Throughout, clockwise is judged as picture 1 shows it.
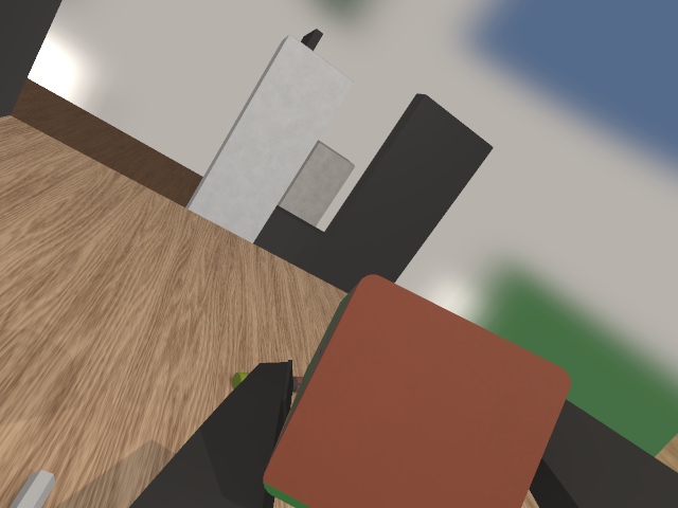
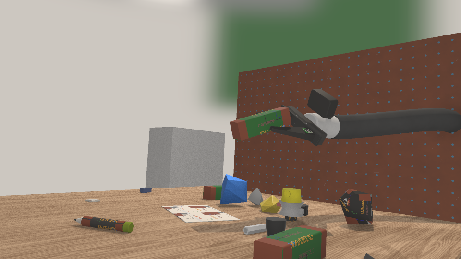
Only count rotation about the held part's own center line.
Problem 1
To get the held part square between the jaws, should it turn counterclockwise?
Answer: yes
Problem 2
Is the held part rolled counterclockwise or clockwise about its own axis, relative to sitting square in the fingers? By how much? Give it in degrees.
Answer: clockwise, 29°
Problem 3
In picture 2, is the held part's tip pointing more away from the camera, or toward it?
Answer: toward
